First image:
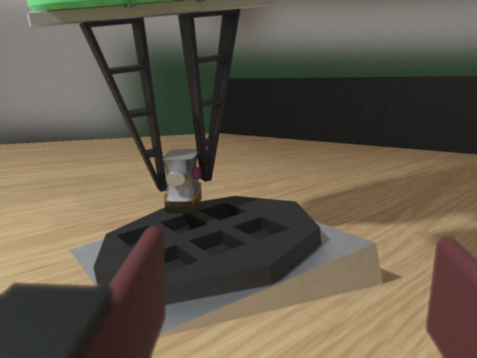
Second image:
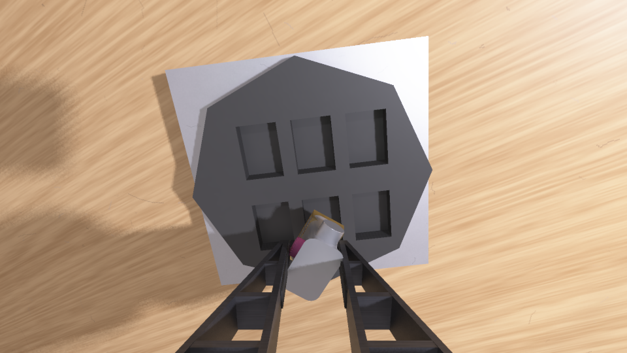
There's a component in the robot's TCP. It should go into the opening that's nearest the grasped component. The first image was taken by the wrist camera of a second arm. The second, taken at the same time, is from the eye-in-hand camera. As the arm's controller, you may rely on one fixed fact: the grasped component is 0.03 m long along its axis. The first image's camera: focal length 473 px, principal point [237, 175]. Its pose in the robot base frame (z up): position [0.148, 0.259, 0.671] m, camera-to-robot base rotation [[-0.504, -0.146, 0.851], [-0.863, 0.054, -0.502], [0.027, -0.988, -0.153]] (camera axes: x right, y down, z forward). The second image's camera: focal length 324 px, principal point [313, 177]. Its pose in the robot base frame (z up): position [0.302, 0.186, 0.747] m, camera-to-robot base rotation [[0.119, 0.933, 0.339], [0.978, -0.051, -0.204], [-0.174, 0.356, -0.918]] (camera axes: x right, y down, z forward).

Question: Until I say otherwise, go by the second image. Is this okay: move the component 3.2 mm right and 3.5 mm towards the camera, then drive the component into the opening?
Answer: No. Tilt the component's tail end 5° right and 3° away from the camera, pivoting on its leading end. Roll it 35° counterclockwise, as seen from its tail end. Then make that move, and push it straight in.
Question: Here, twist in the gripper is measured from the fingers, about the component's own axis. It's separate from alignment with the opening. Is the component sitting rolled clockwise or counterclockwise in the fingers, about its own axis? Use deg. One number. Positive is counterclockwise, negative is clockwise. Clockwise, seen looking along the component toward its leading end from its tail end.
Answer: -29
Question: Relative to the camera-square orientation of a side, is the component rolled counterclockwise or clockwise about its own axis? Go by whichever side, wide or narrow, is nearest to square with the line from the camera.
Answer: Clockwise
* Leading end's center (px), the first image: [184, 206]
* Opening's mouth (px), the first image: [183, 223]
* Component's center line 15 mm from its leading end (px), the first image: [182, 180]
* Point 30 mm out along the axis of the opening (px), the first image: [174, 170]
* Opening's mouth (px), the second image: [322, 221]
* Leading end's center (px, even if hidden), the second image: [317, 236]
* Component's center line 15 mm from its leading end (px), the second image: [314, 251]
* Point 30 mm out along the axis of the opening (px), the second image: [325, 255]
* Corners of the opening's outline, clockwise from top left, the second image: [301, 199], [338, 195], [343, 241], [308, 245]
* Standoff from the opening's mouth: 7.9 mm
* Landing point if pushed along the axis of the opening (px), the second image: [316, 227]
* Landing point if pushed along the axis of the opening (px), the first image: [186, 220]
